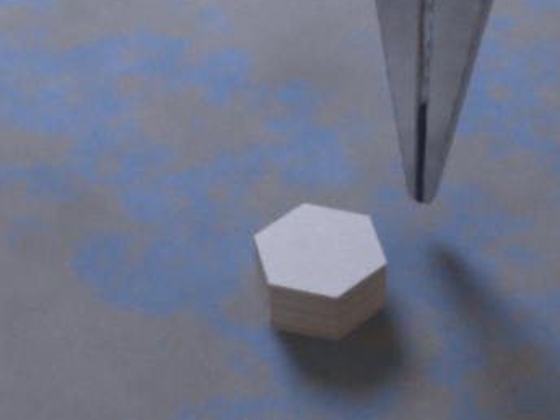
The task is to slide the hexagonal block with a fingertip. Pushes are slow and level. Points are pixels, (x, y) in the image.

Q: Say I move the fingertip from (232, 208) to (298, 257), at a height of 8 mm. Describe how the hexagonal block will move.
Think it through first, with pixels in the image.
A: In the image, it goes mostly right.
The center of mass is at (320, 271).
The push's line passes through the center of mass.
Pushing right, through the center of mass, slides it with almost no turn.
Answer: It slides along with almost no turn.
